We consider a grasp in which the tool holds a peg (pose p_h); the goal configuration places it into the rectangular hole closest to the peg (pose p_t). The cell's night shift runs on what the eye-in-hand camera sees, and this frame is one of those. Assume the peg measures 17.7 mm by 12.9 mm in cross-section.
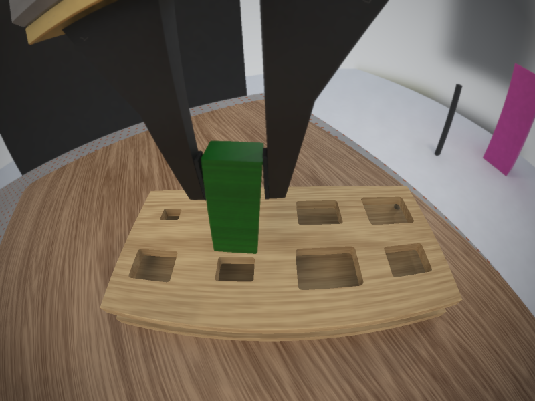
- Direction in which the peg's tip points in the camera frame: [-0.06, 0.77, 0.64]
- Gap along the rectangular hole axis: 21.0 mm
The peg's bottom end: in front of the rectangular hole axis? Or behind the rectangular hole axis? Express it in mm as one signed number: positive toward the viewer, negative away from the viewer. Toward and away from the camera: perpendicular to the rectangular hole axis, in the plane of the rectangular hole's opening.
-0.5
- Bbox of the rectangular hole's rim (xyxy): [214, 256, 254, 281]
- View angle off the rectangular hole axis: 31.3°
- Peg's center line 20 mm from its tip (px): [235, 203]
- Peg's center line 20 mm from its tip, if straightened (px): [229, 206]
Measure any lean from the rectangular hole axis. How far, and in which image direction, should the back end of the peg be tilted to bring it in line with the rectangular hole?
6.6° to the left
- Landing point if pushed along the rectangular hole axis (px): [242, 266]
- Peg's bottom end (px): [236, 240]
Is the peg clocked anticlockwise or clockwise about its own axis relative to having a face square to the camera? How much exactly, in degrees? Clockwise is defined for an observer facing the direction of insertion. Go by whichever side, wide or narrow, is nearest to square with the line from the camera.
7.9° clockwise
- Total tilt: 6.9°
